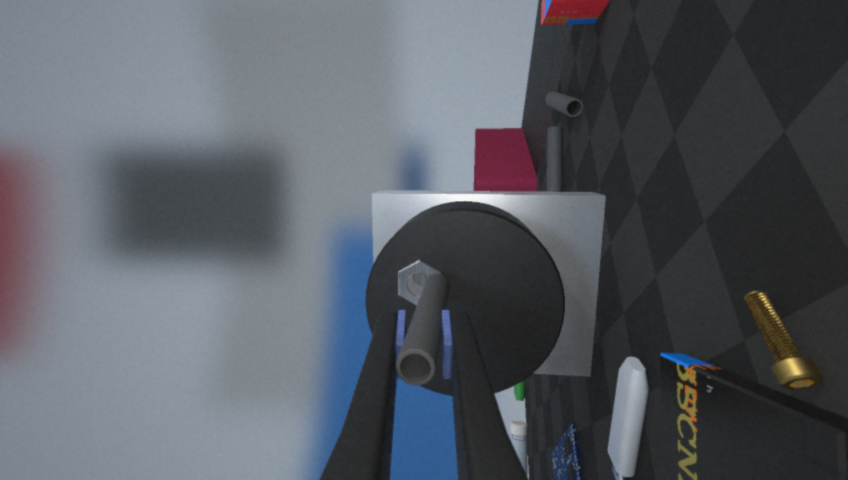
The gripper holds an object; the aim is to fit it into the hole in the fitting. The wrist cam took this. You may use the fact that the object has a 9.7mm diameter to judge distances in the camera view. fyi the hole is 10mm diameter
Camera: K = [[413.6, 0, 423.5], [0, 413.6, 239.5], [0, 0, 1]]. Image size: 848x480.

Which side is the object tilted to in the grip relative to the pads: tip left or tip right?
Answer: Right

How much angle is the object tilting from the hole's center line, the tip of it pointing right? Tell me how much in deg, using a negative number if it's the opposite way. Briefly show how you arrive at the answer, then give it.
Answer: Tip at (437, 285)
50 mm back along its center line: (422, 342)
If it were straight, that would be at (424, 340)
The difference has a component of 1.2 px left
At about 3.65 px/mm, that's 1.2 / 3.65 = 0.3 mm
Its back end leans asin(0.3 / 50) = 0° that way
Answer: 0

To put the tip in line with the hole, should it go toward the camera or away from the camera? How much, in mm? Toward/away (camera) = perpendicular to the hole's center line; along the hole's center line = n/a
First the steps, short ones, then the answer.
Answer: Tip at (437, 285), hole at (419, 284)
Gap along the axis ≈ 3.4 mm
Pushed straight in, it lands at (437, 282)
Its miss has a component of 7.1 px toward the camera
Scale that way ≈ 2.38 px/mm
Offset = 7.1 / 2.38 = 3.0 mm
Answer: Away, 3.0 mm
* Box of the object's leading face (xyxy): [425, 273, 449, 297]
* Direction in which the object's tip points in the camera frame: [0.11, -0.21, 0.97]
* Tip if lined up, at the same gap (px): (418, 287)
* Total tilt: 1°
